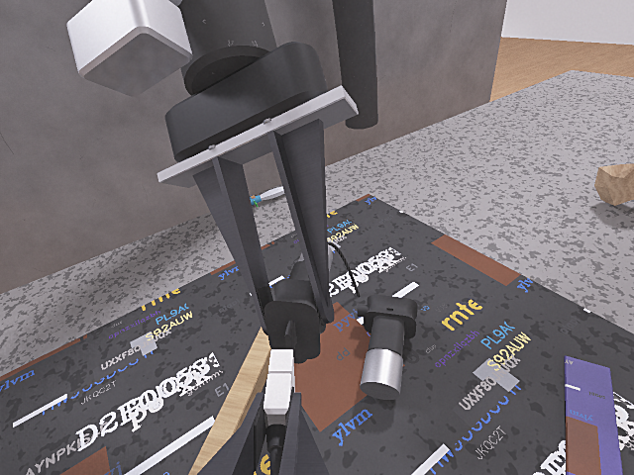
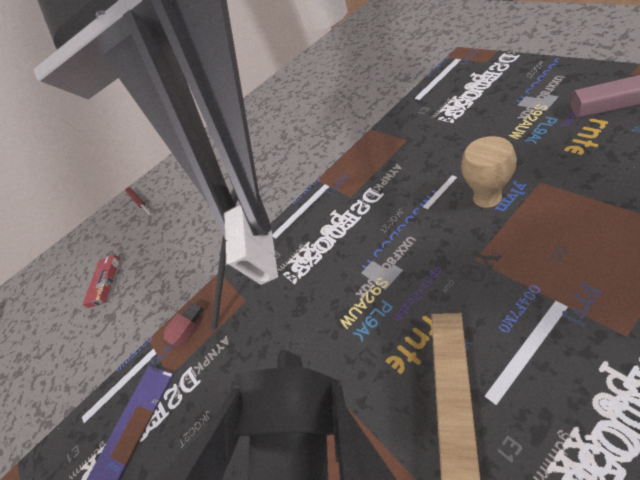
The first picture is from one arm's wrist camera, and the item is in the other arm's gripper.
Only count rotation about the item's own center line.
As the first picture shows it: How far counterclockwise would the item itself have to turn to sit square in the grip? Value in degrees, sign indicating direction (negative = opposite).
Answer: +22.5
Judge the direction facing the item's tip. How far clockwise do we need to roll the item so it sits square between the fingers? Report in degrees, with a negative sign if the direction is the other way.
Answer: -22.5
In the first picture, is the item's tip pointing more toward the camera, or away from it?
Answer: toward
